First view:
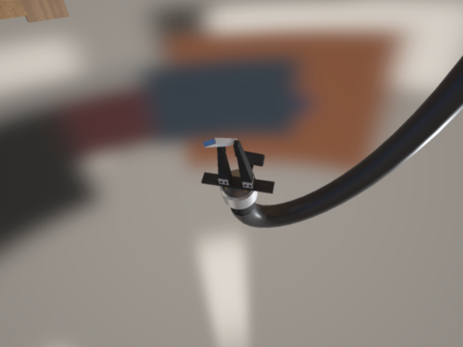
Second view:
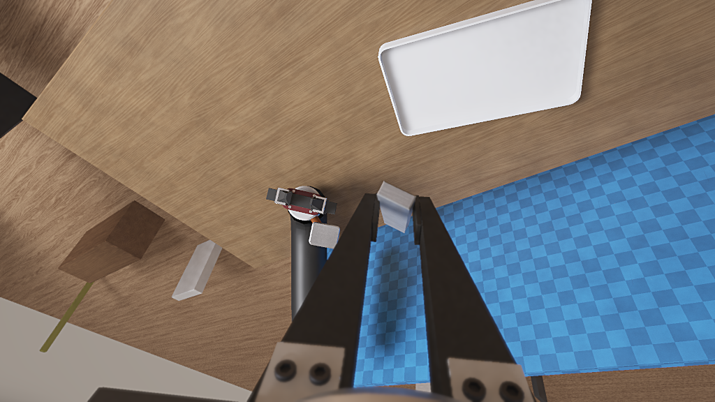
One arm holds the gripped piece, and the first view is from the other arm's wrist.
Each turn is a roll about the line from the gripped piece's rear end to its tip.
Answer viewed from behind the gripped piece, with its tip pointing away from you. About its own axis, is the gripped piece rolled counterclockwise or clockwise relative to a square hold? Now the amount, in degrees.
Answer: Clockwise, 23 degrees
